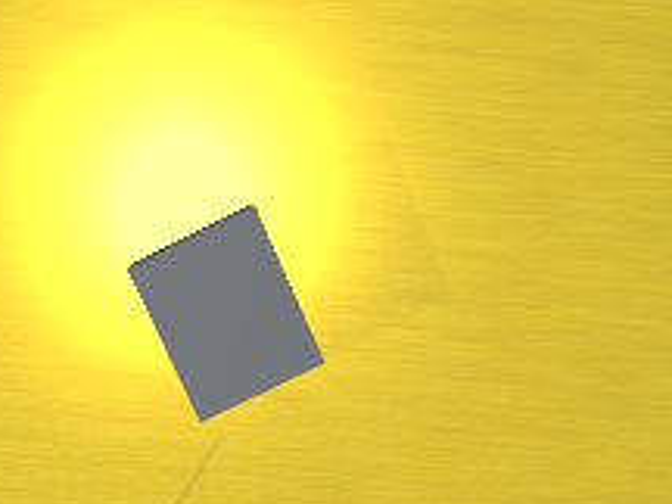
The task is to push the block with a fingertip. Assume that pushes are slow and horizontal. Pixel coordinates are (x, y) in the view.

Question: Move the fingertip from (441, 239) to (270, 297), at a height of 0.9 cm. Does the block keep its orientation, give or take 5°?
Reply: Yes.
